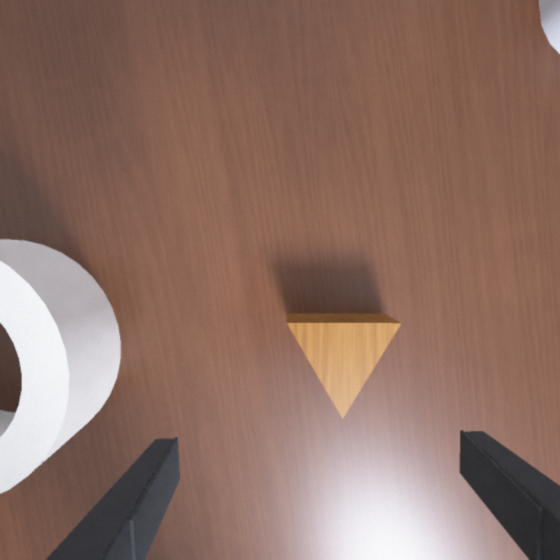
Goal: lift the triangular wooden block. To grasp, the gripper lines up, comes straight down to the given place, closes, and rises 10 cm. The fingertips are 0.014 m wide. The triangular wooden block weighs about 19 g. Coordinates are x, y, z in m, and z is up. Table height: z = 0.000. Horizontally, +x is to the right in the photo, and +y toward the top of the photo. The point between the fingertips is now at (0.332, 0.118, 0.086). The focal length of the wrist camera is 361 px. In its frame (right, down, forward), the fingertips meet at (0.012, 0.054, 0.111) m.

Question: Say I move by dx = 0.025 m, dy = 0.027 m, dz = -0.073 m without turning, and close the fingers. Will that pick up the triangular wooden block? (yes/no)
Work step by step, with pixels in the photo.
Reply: Open fingertips: (267, 323) and (439, 318)
Their height above the table: 0.013 m
Way in: clear.
The fingers overlap it by 0.013 m from their tips.
Width at the pads: 0.052 m
Once gripped, the pads press on it head-on.
Weight: about 19 g
Center of mass: (339, 348), 0.013 m horizontally from the middle of where it's gripped
The pads can hold that.
Answer: yes

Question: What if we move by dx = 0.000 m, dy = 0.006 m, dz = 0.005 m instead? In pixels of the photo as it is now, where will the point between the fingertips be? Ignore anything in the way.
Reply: (321, 444)

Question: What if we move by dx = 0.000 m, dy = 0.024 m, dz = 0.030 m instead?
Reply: (334, 429)

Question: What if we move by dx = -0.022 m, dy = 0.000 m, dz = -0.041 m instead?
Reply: (257, 399)

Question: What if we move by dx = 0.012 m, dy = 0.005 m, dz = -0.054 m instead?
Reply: (334, 376)
